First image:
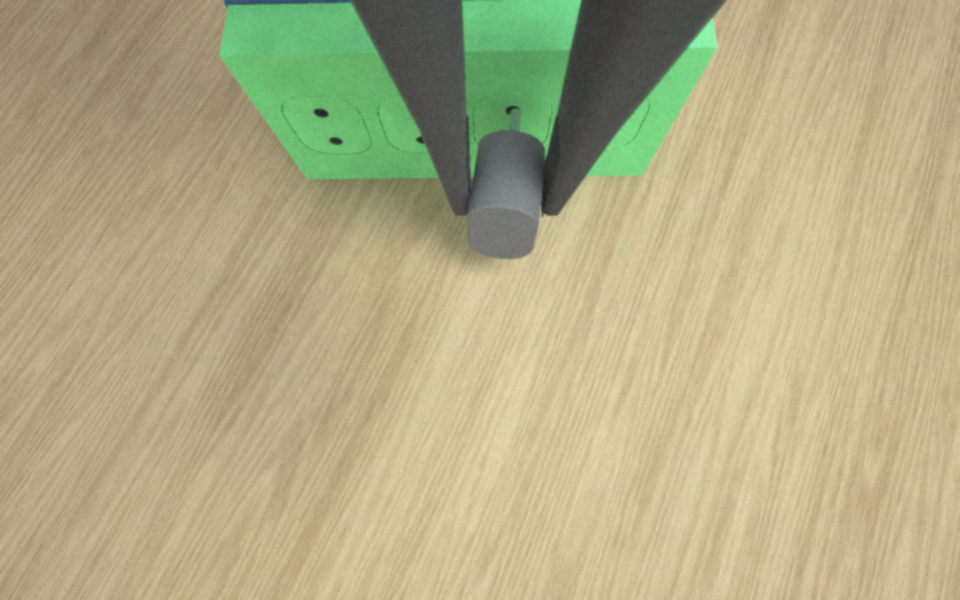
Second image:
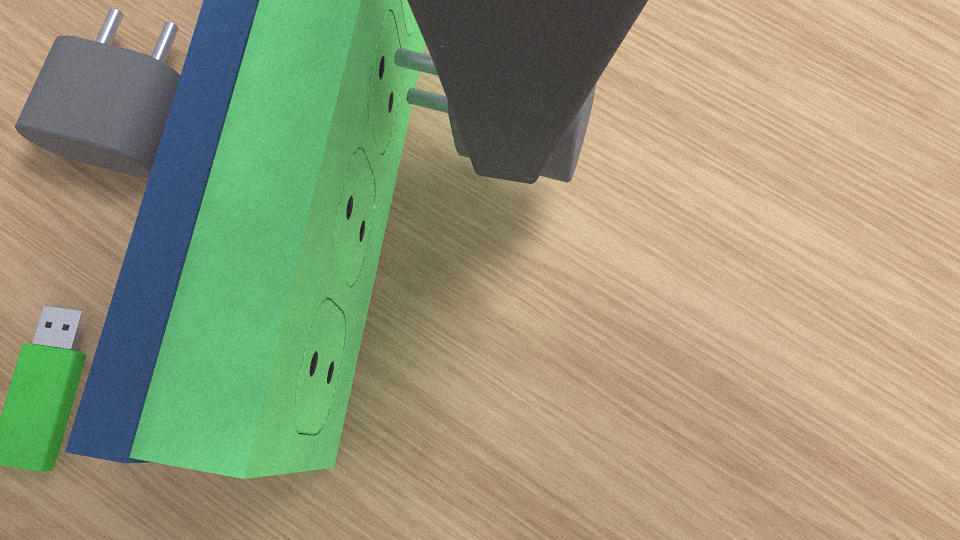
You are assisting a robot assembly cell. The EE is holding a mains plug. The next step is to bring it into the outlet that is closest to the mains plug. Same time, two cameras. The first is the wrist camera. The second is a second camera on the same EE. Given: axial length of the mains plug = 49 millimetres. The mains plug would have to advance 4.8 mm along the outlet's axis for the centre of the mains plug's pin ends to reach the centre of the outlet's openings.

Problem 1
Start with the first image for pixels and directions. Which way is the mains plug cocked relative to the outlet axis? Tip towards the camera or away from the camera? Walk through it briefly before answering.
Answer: If it were straight, the mains plug would be seen about 55° from end-on
It's seen about 51° from end-on
Its rear end leans 55 - 51 = 4° towards the camera, so its tip points away from the camera
=> Away

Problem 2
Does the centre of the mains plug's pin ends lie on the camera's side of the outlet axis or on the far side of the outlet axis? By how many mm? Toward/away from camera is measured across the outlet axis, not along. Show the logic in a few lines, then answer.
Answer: The first image: tip at (514, 128), outlet at (511, 125)
The second image: tip at (403, 76), outlet at (386, 85)
Let g be the gap along the axis, d the offset away from the first image's camera, and s the offset to the right in the first image
s ≈ 1.2 mm
In the first image it looks 1.2 mm out along the axis: 0.81 g + 0.58 d = 1.2
In the second image it looks 3.9 mm out along the axis: 0.98 g + 0.19 d + 0.08 s = 3.9
Solving: g = 4.8 mm, d = -4.6 mm
=> Camera's side, 4.6 mm

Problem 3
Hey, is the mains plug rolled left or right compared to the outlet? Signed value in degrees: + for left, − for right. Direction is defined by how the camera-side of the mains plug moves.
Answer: -1

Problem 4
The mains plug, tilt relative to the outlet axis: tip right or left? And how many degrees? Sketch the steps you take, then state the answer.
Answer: Tip at (514, 128)
30 mm back along its center line: (506, 192)
If it were straight, that would be at (516, 195)
The difference has a component of 9.2 px left
At about 2.61 px/mm, that's 9.2 / 2.61 = 3.5 mm
Its rear end leans asin(3.5 / 30) = 7° that way, so its tip points right
=> Right, 7°

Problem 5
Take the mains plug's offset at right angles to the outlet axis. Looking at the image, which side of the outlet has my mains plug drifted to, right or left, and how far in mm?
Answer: Right, 1.2 mm

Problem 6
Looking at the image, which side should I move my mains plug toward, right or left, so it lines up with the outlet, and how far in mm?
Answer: Left, 1.2 mm
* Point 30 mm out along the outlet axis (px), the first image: (512, 190)
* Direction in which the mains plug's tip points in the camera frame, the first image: [0.12, -0.93, 0.33]
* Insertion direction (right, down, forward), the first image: [0.00, -0.96, 0.27]
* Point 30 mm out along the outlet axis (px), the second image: (497, 103)
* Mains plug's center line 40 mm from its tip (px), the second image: (551, 112)
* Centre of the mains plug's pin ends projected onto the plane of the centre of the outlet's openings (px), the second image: (385, 74)
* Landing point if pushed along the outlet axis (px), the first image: (514, 118)

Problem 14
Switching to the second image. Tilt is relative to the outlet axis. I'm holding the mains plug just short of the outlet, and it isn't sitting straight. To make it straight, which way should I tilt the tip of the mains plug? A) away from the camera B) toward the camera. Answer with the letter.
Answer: B

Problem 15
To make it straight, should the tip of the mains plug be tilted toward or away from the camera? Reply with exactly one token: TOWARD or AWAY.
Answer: TOWARD
